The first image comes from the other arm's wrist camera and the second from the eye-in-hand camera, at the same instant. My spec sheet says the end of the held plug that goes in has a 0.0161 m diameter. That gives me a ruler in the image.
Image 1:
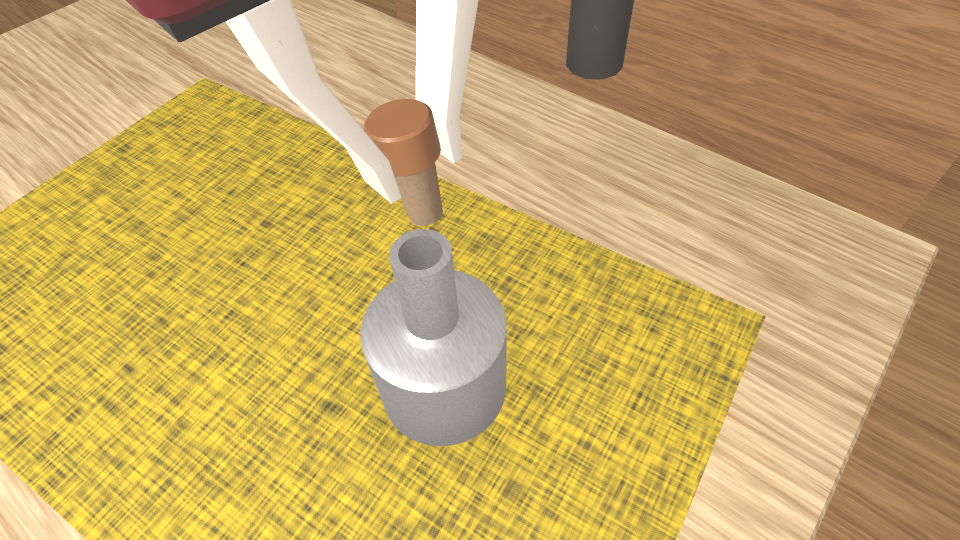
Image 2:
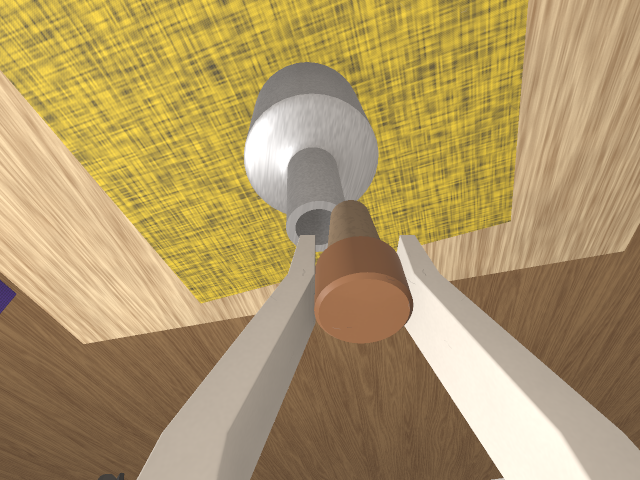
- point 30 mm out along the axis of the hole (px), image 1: x=410, y=194
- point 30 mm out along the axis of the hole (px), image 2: x=324, y=290
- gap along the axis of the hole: 6.6 mm
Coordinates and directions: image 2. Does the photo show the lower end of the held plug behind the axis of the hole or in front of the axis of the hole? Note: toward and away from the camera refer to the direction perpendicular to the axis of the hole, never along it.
in front
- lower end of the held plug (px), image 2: x=349, y=217
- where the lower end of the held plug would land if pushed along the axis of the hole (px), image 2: x=347, y=206
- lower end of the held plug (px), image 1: x=425, y=213
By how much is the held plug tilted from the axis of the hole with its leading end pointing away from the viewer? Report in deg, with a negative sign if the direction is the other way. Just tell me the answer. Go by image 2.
6.1
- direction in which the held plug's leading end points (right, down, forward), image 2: [0.00, -0.56, 0.83]
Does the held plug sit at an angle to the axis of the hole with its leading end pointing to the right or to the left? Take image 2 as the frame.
right
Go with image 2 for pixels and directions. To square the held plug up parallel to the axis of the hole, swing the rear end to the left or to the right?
right
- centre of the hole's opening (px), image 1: x=420, y=252
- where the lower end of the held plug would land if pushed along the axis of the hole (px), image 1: x=427, y=225
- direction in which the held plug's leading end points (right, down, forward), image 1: [0.14, 0.64, 0.76]
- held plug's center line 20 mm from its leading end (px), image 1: x=413, y=172
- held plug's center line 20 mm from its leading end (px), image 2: x=355, y=253
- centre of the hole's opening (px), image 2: x=318, y=227
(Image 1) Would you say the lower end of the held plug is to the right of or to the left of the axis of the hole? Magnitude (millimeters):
4.3 mm right
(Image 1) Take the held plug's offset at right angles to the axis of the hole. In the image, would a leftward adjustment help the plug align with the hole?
Yes
